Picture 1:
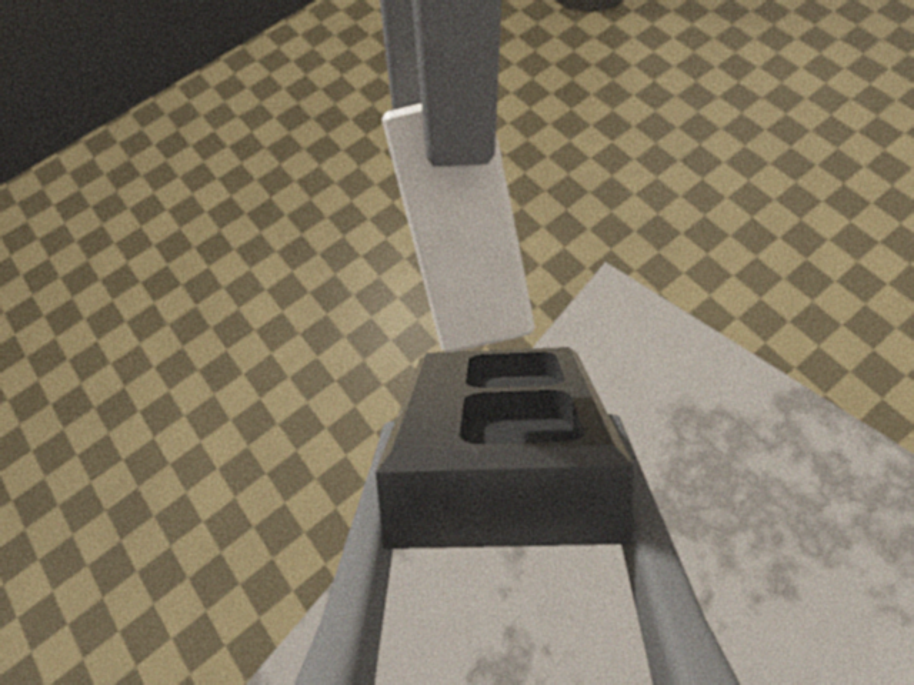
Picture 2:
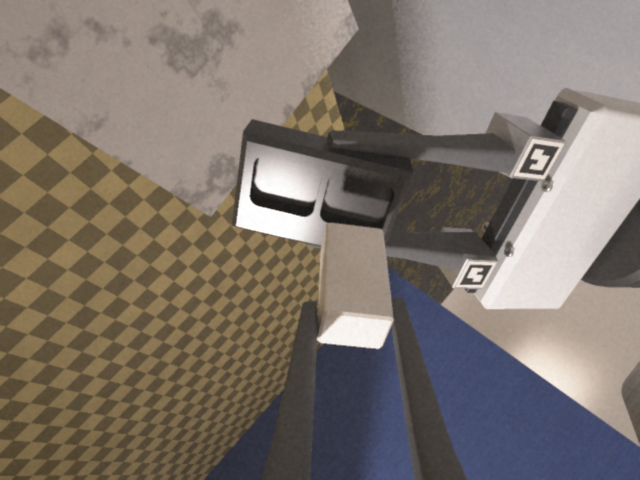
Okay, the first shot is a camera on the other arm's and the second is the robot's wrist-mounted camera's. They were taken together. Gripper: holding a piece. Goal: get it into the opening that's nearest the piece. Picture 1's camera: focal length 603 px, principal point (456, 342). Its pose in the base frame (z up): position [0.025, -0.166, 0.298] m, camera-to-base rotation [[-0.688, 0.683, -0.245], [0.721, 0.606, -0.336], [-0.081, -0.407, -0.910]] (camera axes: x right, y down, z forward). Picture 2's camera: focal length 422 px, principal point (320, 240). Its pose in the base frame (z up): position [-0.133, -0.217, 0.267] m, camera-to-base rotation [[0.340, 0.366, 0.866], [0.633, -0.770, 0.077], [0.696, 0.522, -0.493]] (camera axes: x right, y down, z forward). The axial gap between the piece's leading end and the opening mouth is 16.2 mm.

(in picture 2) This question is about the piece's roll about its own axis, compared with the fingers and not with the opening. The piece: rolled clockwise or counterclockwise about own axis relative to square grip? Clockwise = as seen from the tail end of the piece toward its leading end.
clockwise
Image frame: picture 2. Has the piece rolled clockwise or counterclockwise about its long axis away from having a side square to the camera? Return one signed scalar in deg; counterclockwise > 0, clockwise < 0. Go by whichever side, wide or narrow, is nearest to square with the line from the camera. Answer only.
-12
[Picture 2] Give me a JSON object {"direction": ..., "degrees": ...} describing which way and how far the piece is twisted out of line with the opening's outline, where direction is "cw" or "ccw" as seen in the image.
{"direction": "ccw", "degrees": 4}
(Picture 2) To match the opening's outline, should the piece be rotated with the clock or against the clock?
with
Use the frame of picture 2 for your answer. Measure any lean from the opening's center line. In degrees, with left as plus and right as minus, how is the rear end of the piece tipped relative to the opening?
-3°
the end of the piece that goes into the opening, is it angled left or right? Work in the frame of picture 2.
left
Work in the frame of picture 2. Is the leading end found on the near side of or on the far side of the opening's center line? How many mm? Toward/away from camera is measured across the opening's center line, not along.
far side, 5 mm
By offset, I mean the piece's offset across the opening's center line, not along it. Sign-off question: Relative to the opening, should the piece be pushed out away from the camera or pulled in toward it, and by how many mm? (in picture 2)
In toward the camera, 5 mm
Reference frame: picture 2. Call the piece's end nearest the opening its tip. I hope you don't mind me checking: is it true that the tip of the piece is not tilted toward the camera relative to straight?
No
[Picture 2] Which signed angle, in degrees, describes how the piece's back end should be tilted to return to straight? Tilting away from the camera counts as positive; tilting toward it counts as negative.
-11°
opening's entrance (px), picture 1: (519, 414)
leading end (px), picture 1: (485, 326)
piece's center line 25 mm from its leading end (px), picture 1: (451, 179)
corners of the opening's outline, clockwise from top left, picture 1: (464, 392), (568, 388), (588, 441), (457, 445)
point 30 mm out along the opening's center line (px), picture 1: (513, 244)
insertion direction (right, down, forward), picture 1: [0.06, 0.96, 0.26]
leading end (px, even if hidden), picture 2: (350, 240)
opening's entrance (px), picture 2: (356, 204)
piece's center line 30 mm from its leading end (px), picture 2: (353, 313)
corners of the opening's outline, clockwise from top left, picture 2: (330, 171), (397, 188), (380, 235), (317, 220)
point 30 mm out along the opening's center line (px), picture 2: (354, 251)
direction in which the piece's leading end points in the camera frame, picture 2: [0.03, -0.69, 0.73]
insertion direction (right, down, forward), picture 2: [0.09, -0.54, 0.84]
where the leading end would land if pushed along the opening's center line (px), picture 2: (352, 216)
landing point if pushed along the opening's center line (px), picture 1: (489, 414)
